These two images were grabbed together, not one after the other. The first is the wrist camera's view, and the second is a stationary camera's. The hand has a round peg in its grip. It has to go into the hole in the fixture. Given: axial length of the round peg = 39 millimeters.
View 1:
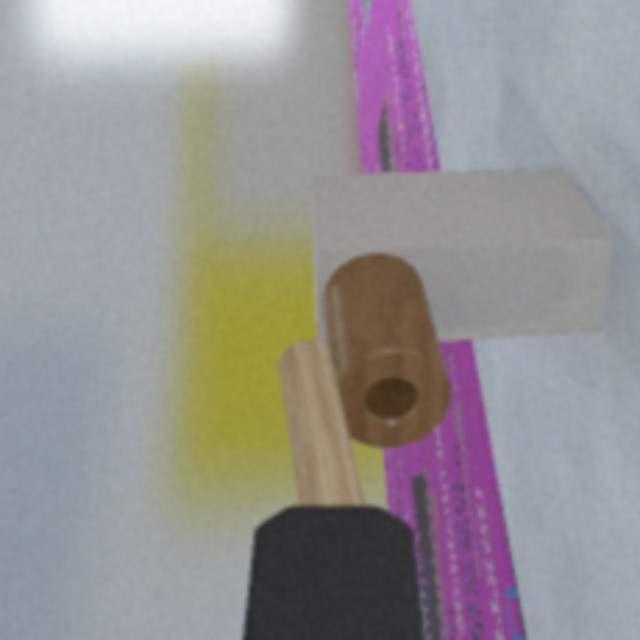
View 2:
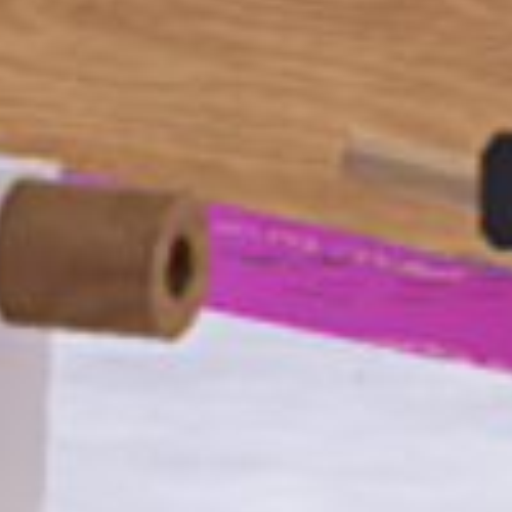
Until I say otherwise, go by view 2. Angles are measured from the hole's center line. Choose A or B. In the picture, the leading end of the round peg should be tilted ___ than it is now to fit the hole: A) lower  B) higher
A
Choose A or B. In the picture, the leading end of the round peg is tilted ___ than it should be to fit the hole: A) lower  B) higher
B
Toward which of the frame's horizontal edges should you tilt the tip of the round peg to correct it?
Toward the bottom edge
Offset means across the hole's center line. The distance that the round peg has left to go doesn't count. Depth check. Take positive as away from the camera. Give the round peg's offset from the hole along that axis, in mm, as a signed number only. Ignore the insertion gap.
+18.6
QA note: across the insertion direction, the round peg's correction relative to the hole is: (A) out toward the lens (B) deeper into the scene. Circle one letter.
A
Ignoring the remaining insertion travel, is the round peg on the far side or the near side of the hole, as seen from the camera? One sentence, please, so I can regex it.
It is on the far side.
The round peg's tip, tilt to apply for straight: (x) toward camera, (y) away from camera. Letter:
x
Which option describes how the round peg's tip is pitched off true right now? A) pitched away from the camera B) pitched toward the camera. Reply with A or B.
A
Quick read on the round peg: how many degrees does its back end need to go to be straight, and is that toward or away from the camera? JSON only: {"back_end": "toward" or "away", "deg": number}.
{"back_end": "away", "deg": 5}
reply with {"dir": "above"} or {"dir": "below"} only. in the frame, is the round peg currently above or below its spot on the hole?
{"dir": "above"}
